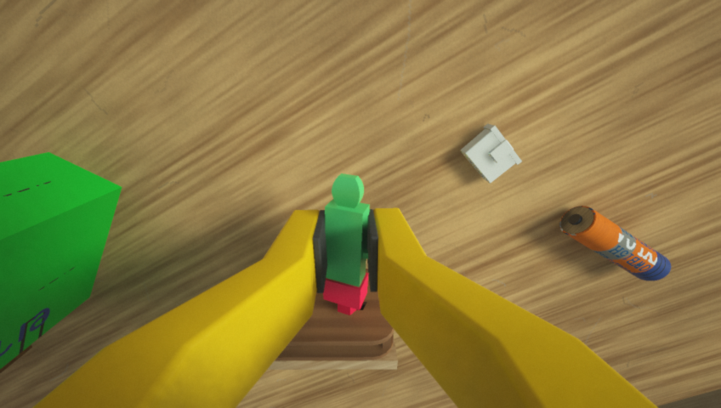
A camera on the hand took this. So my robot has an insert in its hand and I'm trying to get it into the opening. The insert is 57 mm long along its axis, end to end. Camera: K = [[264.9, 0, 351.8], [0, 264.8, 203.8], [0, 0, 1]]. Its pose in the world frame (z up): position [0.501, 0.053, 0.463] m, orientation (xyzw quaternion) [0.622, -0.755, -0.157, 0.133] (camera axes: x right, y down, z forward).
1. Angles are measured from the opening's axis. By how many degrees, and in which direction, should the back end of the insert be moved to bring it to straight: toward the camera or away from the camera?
2°, away from the camera
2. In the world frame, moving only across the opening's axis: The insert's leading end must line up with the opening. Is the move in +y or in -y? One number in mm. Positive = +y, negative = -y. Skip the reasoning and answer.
-4.1
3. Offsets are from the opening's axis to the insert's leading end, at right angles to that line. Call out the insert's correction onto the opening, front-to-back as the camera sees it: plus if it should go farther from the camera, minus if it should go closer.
+2.9 mm
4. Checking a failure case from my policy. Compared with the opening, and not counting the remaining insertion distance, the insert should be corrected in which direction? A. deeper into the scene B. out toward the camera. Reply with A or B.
A
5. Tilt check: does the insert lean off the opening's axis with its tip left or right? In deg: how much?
2 deg left
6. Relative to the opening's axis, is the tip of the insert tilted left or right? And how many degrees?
2 deg left
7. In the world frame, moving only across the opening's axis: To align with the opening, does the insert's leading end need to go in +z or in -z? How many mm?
2.9 mm -z
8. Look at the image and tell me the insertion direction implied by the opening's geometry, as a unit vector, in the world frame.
[-0.98, 0.19, 0.00]
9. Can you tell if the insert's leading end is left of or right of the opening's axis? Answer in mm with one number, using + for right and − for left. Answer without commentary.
-4.2
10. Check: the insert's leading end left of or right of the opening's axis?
left
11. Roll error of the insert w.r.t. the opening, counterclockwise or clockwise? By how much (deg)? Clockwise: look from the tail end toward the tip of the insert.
20 deg clockwise
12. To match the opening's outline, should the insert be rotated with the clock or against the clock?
against
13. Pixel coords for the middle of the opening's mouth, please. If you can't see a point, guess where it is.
x=355, y=305
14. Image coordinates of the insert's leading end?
x=345, y=310
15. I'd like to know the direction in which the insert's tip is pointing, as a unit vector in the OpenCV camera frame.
[-0.03, 0.90, 0.43]
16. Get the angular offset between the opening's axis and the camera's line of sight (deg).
45
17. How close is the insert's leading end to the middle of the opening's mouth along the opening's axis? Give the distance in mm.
0.4 mm
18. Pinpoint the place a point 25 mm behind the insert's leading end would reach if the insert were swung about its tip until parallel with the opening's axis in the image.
x=344, y=258
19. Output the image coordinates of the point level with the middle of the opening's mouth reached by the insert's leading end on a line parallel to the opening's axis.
x=345, y=311
